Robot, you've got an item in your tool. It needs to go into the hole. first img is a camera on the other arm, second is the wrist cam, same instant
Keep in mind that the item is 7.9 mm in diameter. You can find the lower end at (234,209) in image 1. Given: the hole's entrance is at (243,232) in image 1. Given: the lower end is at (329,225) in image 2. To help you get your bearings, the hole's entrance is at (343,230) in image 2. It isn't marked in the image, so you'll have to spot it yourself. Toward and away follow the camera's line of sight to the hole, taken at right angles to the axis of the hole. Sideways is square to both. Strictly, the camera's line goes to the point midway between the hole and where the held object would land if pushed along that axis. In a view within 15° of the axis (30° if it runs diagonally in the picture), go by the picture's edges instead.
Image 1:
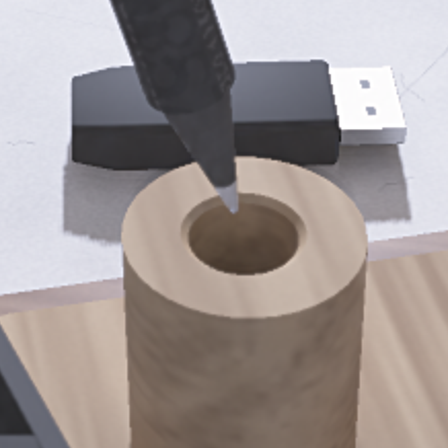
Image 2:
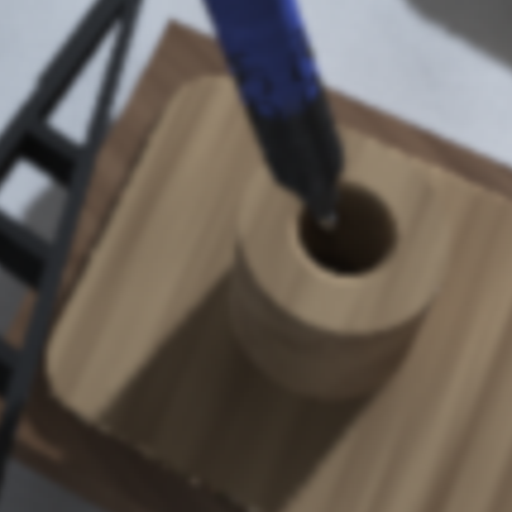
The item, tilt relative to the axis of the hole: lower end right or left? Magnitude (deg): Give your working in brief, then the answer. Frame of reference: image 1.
Lower end at (234,209)
20 mm back along its center line: (174,38)
If it were straight, that would be at (235,22)
The difference has a component of 60.8 px left
At about 12.23 px/mm, that's 60.8 / 12.23 = 5.0 mm
Its top leans asin(5.0 / 20) = 14° that way, so its lower end points right
=> Right, 14 degrees
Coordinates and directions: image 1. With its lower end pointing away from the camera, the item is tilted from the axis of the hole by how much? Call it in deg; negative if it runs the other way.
+4
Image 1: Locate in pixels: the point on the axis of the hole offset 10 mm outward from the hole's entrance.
(244,146)
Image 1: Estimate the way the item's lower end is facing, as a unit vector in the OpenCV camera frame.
[0.34, 0.77, 0.55]
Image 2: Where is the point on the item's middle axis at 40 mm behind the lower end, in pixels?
(259,29)
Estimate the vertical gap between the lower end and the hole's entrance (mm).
4.6 mm
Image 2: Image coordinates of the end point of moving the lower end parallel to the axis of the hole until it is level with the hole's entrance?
(325,240)
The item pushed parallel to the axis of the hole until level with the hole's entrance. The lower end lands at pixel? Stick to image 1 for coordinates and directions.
(234,248)
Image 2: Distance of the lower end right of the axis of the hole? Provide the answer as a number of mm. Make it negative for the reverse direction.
-1.6
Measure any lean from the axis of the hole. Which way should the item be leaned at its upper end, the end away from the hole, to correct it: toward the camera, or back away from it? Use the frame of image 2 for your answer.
Toward the camera
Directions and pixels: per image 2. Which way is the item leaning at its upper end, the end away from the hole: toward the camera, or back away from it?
Back away from it
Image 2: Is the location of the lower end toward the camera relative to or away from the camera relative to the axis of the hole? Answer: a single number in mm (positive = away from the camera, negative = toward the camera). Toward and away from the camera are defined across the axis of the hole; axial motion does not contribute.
-1.7
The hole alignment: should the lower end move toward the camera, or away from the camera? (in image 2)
Away
